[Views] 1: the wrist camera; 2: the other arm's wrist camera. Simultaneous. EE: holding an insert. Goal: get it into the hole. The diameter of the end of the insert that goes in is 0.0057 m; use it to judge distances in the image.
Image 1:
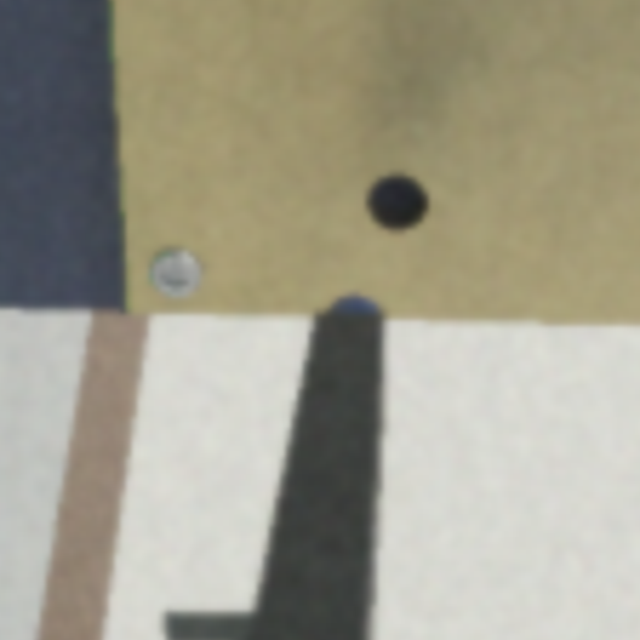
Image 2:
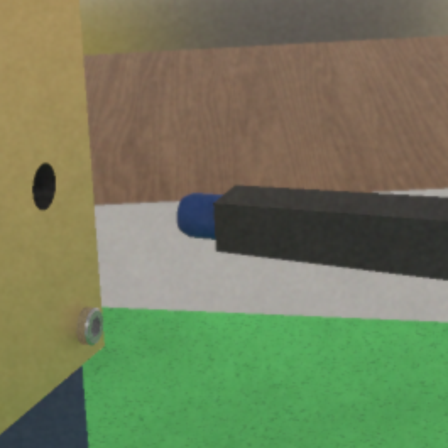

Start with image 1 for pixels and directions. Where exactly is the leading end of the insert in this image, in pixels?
[354, 316]
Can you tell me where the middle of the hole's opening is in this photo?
[397, 203]
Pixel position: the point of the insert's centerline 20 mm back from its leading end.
[340, 430]
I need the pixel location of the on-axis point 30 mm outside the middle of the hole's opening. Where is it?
[384, 349]
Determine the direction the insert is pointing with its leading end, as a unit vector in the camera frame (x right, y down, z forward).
[0.05, -0.45, 0.89]
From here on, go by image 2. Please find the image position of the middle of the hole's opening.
[44, 186]
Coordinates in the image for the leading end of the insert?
[183, 214]
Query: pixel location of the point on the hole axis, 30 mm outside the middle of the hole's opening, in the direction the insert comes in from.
[263, 205]
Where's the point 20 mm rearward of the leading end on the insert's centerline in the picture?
[336, 228]
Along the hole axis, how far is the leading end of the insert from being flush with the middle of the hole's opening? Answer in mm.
18 mm
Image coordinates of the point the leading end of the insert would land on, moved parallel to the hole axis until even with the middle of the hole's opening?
[58, 202]
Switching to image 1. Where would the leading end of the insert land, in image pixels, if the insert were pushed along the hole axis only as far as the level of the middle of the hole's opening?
[365, 232]
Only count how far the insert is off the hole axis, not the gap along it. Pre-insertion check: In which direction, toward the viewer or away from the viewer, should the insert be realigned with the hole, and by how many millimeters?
Toward the viewer, 4 mm
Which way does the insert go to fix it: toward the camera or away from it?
Toward the camera, 4 mm.
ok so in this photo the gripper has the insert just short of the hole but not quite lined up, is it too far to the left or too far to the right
too far to the left
